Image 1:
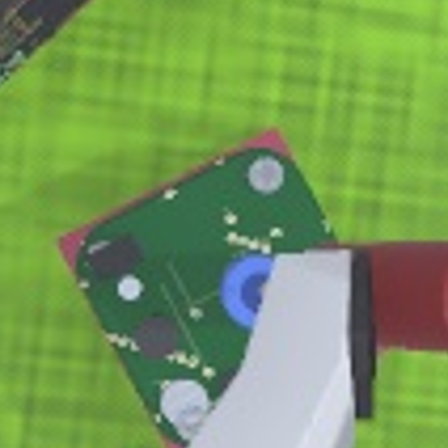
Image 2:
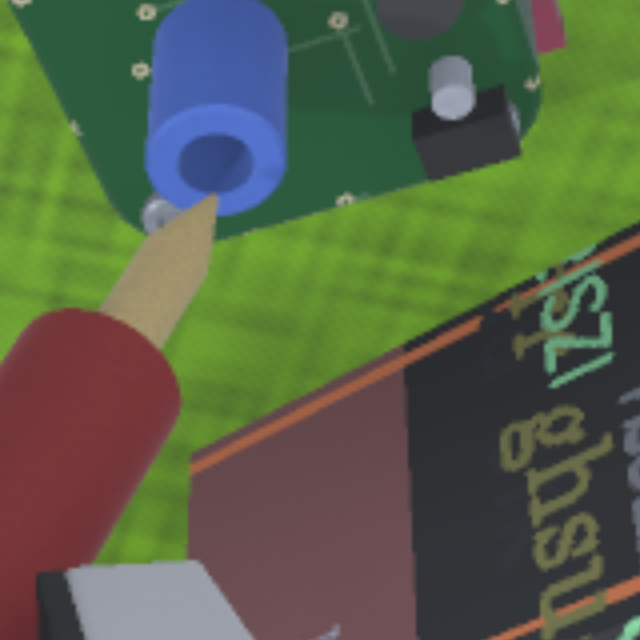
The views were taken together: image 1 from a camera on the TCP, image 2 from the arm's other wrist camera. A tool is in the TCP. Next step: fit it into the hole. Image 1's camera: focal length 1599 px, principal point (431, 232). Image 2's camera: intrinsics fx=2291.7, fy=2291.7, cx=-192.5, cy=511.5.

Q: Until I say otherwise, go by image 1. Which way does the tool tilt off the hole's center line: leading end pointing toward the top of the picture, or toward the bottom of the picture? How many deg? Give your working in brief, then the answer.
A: Leading end at (262, 289)
50 mm back along its center line: (420, 295)
If it were straight, that would be at (285, 304)
The difference has a component of 7.0 px toward the top of the picture
At about 8.21 px/mm, that's 7.0 / 8.21 = 0.9 mm
Its back end leans asin(0.9 / 50) = 1° that way, so its leading end points toward the bottom of the picture
Final answer: 1° down

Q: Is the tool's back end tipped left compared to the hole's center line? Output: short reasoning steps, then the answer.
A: Leading end at (262, 289)
50 mm back along its center line: (420, 295)
If it were straight, that would be at (285, 304)
The difference has a component of 137.6 px right
At about 8.16 px/mm, that's 137.6 / 8.16 = 16.9 mm
Its back end leans asin(16.9 / 50) = 20° that way, so its leading end points left
Final answer: No
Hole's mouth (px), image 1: (260, 292)
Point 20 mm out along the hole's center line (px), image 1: (268, 297)
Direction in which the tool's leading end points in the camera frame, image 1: [-0.48, 0.02, 0.87]
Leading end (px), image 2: (213, 198)
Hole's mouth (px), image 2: (215, 164)
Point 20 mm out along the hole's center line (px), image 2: (209, 323)
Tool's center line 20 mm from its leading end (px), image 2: (119, 345)
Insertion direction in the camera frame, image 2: [0.14, -0.72, 0.68]
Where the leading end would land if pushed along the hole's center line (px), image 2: (214, 169)
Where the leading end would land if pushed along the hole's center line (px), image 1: (260, 289)

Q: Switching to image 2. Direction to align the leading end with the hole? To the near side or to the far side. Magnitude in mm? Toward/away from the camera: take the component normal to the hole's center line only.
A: 0.5 mm to the near side

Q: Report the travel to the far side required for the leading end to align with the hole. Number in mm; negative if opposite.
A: -0.5
